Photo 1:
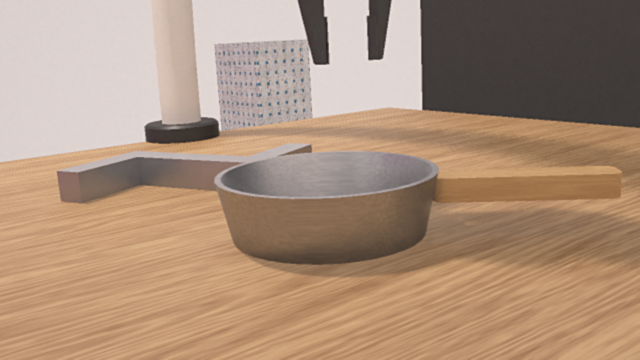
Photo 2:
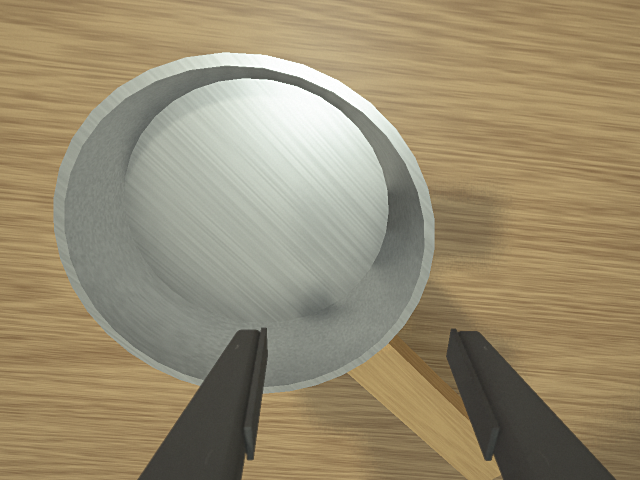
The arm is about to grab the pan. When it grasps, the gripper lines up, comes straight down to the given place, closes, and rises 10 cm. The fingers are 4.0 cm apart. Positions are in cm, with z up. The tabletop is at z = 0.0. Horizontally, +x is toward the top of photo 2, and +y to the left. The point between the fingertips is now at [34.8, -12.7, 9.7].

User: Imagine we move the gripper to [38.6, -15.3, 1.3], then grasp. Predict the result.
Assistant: A finger hits the pan on the way in.

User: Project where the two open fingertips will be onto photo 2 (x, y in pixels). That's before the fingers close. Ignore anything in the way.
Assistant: [360, 95] and [474, 97]

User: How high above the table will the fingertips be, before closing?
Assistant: 1.3 cm
